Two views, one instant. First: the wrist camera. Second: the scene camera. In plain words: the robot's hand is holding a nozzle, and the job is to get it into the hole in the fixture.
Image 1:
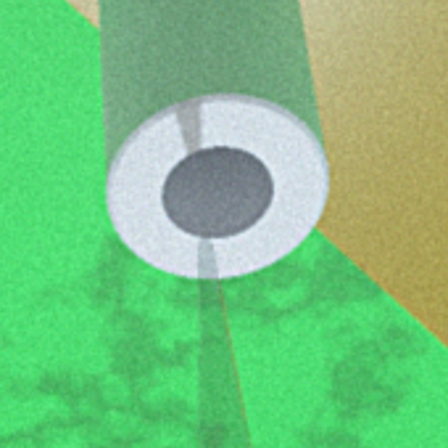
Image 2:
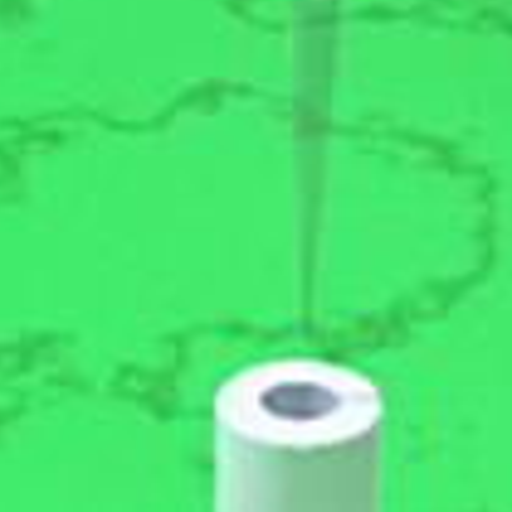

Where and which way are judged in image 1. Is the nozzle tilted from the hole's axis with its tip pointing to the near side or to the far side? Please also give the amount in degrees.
0°
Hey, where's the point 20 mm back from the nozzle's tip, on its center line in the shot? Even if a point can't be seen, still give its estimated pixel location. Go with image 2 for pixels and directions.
(309,170)
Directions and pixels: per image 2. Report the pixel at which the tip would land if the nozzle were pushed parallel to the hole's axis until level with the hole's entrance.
(303,394)
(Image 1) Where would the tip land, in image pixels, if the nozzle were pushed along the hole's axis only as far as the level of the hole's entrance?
(200,193)
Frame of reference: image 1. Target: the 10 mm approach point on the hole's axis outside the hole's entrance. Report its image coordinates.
(226,277)
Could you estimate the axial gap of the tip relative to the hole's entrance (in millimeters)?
6.2
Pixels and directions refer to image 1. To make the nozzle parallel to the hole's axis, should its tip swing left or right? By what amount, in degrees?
0°
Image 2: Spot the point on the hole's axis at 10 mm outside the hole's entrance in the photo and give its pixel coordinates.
(302,316)
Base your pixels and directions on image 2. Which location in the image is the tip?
(304,343)
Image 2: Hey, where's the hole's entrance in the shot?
(299,400)
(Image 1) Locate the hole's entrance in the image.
(217,193)
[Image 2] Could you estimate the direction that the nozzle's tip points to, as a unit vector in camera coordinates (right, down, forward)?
[-0.02, 0.83, 0.55]
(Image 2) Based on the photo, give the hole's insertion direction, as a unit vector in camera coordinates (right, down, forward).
[-0.02, 0.83, 0.55]
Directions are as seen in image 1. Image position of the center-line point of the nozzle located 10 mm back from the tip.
(213,332)
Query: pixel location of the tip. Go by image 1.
(205,244)
